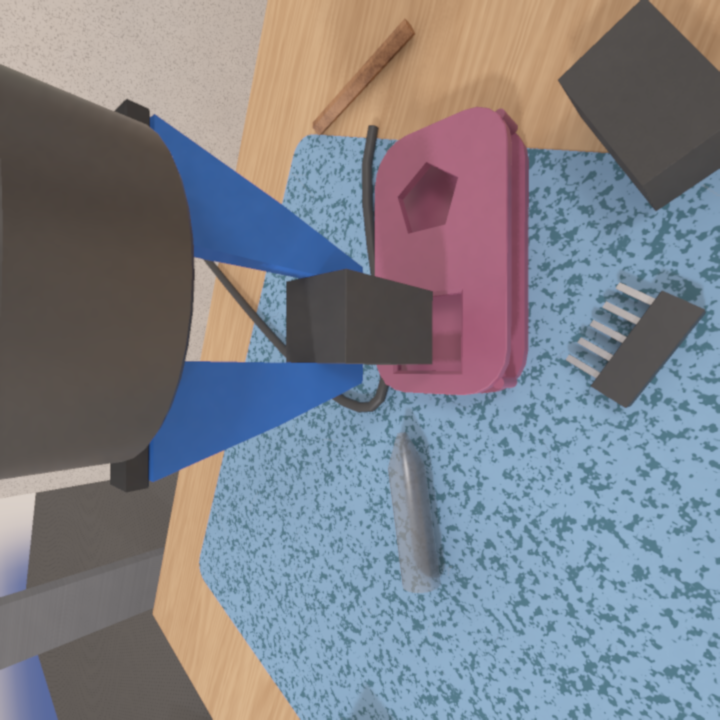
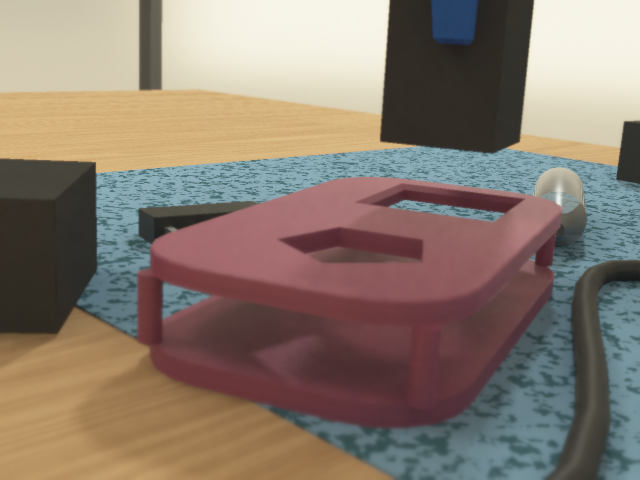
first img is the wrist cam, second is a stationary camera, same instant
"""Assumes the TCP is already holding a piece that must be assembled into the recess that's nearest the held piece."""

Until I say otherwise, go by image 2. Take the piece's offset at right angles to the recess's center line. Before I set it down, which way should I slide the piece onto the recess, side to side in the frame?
Left

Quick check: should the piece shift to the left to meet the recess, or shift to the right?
It should shift to the left.

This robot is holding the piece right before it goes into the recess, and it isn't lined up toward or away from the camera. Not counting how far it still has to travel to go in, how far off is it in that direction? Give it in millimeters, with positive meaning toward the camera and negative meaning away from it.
+0.8 mm

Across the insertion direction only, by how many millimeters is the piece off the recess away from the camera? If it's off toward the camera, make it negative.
-0.8 mm
